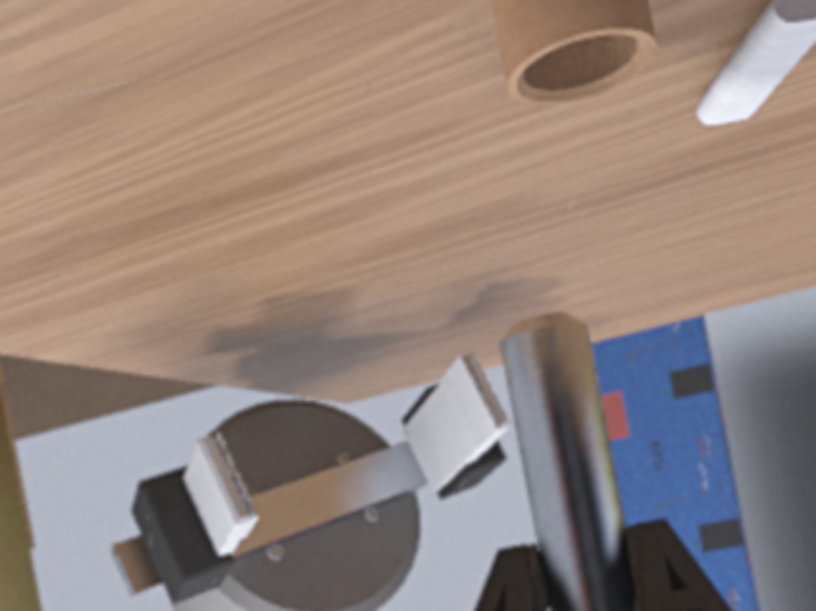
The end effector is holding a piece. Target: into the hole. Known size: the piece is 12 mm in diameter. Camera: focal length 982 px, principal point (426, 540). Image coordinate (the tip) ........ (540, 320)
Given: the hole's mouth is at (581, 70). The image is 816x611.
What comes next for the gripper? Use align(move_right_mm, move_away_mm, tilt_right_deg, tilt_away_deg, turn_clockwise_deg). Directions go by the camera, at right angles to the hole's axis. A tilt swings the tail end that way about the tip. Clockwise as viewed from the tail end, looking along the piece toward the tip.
align(11.1, -4.0, 0, 0, 0)
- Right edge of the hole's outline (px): (639, 53)
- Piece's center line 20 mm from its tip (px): (568, 467)
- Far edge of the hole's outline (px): (583, 93)
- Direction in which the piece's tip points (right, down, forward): [-0.19, -0.98, -0.01]
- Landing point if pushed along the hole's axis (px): (499, 106)
